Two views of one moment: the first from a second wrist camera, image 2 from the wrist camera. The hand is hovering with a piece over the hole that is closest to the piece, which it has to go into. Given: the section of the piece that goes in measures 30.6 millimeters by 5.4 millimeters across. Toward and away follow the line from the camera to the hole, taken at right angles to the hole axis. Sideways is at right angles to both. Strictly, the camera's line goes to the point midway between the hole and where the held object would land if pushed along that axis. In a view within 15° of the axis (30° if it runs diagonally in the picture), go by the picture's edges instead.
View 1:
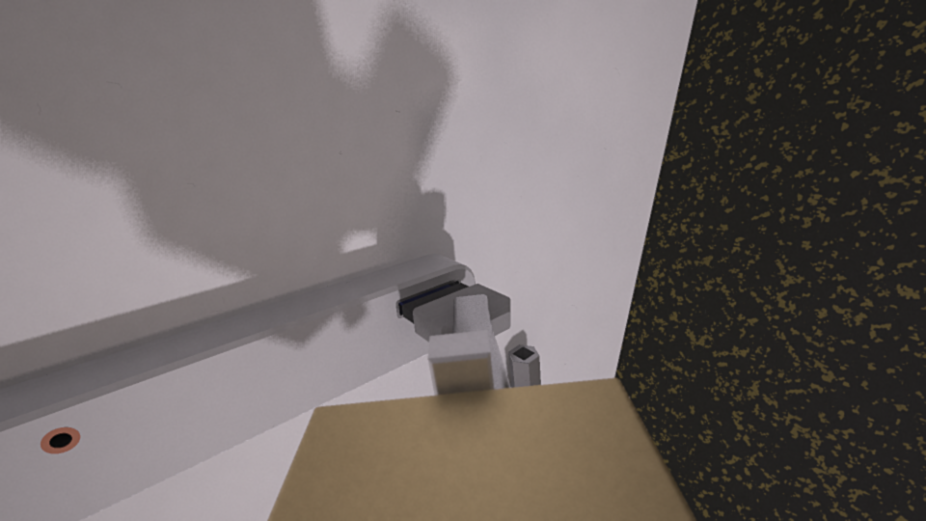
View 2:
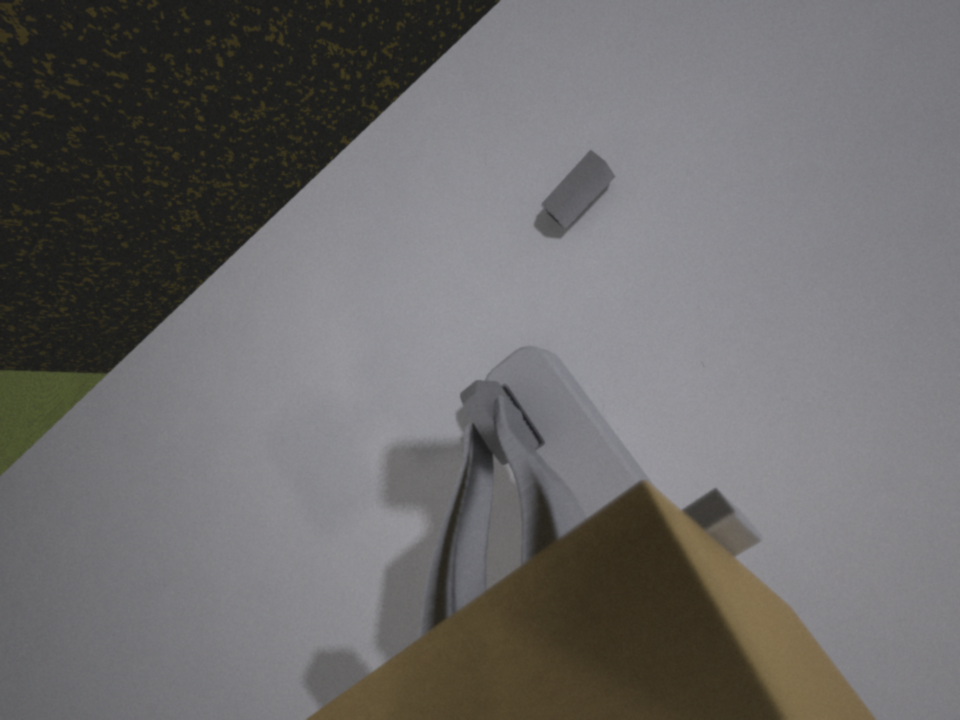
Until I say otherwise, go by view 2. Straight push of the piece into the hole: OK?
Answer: Yes. It's lined up and straight, so guide it straight in.
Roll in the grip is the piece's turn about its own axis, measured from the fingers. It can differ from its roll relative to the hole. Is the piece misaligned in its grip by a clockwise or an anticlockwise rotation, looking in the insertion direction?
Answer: Clockwise
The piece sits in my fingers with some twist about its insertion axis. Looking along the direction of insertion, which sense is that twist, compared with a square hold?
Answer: Clockwise
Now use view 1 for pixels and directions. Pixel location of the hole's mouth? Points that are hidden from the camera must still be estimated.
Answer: (430, 297)
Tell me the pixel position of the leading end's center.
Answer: (433, 298)
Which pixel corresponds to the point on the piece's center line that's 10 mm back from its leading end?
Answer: (447, 306)
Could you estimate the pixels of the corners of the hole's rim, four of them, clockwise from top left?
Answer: (398, 302), (458, 280), (459, 292), (399, 316)
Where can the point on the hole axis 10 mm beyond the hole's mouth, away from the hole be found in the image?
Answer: (444, 305)
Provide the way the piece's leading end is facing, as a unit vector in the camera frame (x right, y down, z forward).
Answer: [-0.62, -0.25, 0.74]
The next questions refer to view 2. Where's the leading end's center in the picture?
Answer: (516, 417)
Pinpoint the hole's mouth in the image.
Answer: (518, 416)
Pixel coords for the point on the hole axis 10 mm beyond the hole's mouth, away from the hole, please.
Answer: (510, 418)
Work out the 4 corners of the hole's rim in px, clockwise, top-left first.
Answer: (495, 393), (505, 385), (542, 442), (532, 449)
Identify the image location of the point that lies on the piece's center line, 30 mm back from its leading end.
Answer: (488, 421)
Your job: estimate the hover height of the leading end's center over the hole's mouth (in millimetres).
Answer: 2.1 mm
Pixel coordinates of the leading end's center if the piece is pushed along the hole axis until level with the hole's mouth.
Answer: (518, 417)
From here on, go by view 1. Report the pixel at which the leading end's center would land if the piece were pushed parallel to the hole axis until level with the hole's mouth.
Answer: (430, 297)
